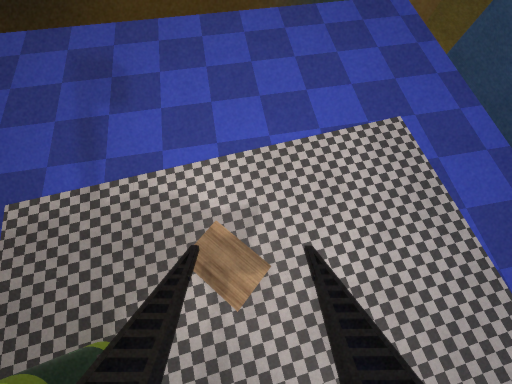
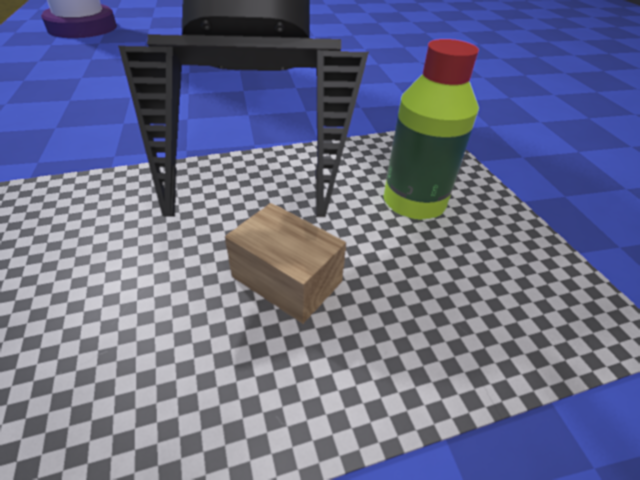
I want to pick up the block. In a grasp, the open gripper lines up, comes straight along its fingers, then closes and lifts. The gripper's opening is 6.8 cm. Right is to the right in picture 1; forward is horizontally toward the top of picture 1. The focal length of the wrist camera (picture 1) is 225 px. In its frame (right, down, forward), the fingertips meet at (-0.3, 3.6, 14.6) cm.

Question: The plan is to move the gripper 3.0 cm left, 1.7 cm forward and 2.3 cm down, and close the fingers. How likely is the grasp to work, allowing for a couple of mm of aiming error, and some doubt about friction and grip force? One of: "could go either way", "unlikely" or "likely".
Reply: unlikely

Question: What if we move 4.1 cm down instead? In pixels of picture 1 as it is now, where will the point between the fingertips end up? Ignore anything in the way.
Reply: (251, 254)

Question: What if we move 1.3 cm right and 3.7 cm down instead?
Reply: (267, 254)

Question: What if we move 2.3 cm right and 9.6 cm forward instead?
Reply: (281, 126)

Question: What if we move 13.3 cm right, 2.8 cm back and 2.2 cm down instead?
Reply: (441, 293)

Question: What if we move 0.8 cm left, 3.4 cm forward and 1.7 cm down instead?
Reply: (242, 205)

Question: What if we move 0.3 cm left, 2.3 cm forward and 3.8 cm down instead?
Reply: (248, 226)

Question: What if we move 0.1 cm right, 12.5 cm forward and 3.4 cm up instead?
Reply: (254, 62)

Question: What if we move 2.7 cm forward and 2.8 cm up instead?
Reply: (252, 192)
